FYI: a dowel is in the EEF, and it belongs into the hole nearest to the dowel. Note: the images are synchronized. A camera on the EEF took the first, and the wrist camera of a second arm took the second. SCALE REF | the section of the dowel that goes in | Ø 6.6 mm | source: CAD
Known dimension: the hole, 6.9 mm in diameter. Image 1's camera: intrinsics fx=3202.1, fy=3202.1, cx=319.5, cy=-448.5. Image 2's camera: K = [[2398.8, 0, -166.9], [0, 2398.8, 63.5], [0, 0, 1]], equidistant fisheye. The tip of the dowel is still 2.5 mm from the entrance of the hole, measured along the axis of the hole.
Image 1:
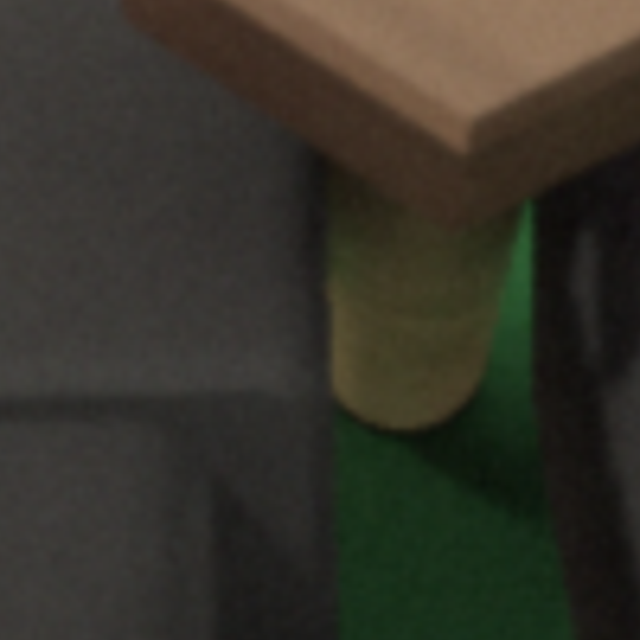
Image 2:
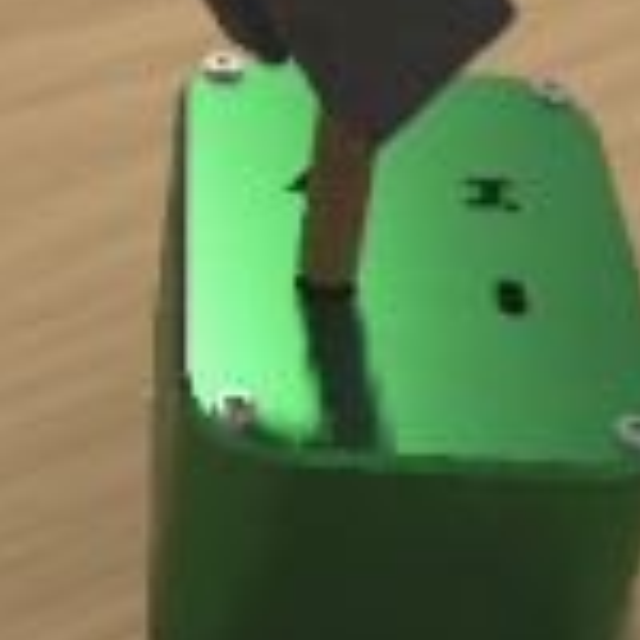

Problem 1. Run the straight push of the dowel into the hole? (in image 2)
Yes. It's lined up and straight, so slide it straight in.
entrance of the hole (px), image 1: (403, 351)
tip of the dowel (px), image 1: (402, 342)
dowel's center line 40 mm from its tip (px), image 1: (438, 76)
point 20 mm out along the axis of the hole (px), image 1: (418, 245)
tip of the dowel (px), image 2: (327, 266)
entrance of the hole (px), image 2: (325, 286)
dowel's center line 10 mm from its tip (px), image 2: (339, 184)
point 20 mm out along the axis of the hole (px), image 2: (349, 120)
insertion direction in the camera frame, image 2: [-0.01, 0.87, 0.50]
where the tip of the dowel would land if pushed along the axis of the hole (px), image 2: (324, 285)
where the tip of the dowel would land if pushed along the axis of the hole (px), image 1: (401, 353)
